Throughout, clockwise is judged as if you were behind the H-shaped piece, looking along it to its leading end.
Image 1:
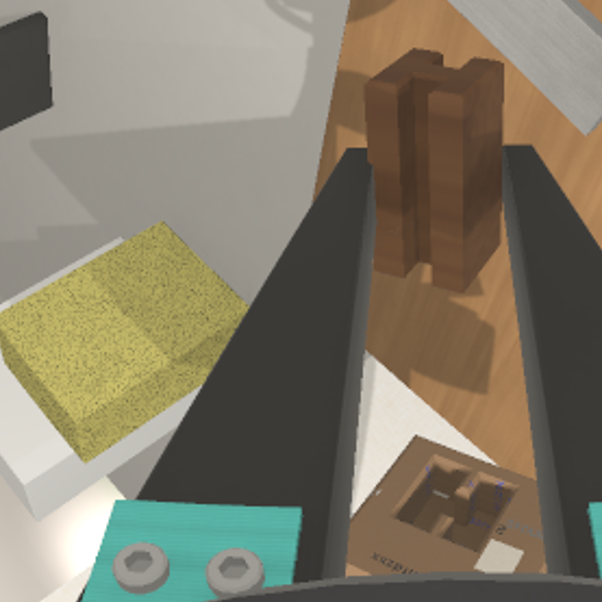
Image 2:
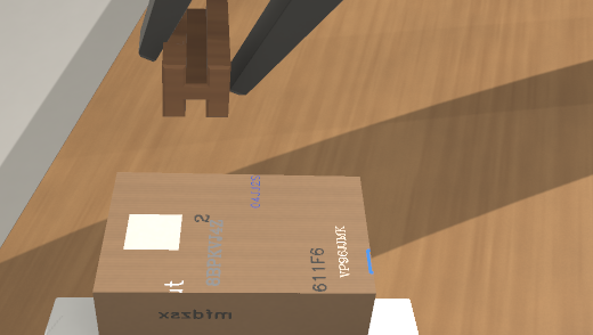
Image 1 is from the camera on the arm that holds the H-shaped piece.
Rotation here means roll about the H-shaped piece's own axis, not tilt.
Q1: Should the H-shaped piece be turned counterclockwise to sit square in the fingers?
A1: yes

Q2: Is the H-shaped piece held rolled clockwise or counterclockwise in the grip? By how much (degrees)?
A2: clockwise, 25 deg
